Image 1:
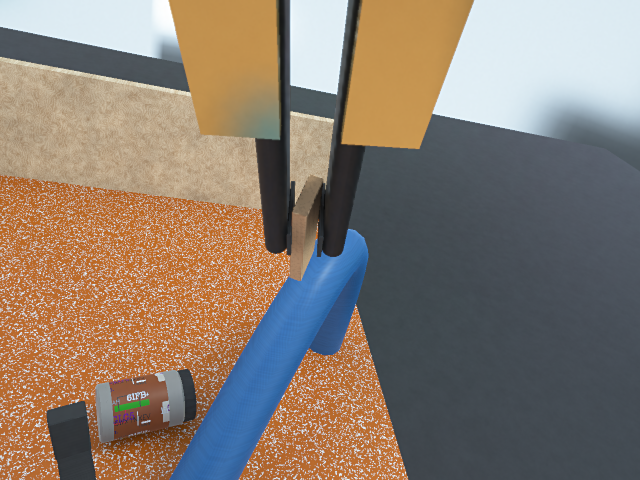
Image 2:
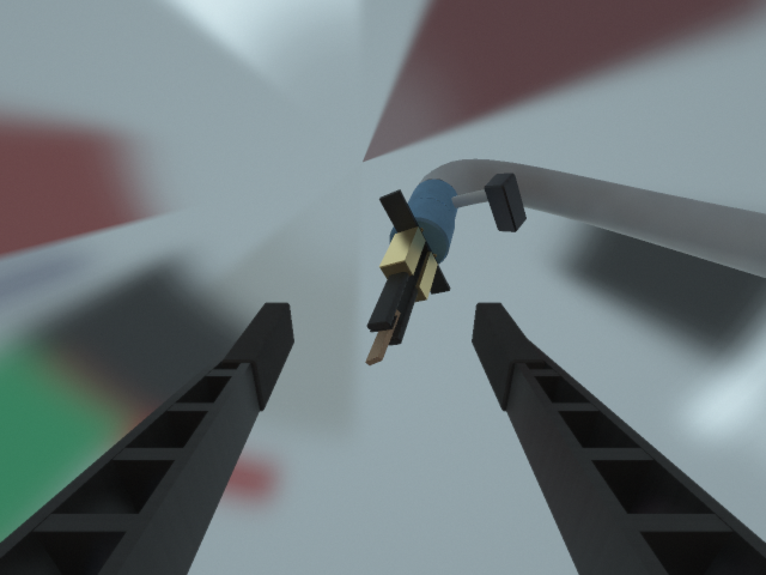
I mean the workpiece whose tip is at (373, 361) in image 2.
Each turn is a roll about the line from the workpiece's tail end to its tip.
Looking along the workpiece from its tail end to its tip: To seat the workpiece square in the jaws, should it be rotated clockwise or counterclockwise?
counterclockwise
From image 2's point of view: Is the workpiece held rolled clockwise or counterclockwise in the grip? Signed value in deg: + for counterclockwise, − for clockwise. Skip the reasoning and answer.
18.1
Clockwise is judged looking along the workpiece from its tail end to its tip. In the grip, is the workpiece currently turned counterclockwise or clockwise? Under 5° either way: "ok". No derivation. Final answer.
clockwise
